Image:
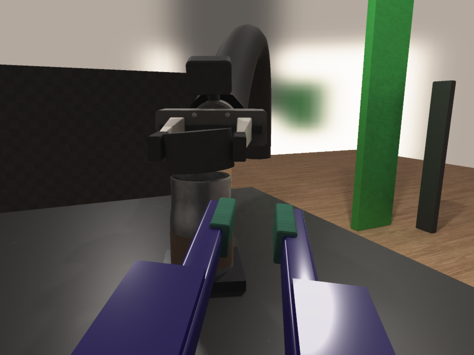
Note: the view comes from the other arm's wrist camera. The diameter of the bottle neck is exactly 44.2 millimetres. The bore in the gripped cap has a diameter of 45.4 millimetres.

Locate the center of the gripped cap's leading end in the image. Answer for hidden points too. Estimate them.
(201, 168)
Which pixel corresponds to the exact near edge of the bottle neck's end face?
(200, 181)
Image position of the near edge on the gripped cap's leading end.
(201, 173)
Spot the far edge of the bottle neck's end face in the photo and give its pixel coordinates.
(200, 170)
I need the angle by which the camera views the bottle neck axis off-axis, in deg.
79°
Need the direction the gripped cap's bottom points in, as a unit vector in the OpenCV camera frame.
[0.08, 0.98, 0.17]
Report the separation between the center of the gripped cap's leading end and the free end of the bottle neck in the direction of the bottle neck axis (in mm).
5 mm
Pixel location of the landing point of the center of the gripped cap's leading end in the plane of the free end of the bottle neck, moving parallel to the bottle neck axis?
(201, 175)
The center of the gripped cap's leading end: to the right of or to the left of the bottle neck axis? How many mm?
right, 1 mm
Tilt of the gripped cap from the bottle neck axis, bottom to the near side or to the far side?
near side
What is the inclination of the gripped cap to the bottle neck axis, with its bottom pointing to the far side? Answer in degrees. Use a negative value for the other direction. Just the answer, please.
-3
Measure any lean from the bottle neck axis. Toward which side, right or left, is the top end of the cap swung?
left
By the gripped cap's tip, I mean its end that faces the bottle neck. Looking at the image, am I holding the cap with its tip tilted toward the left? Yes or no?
No
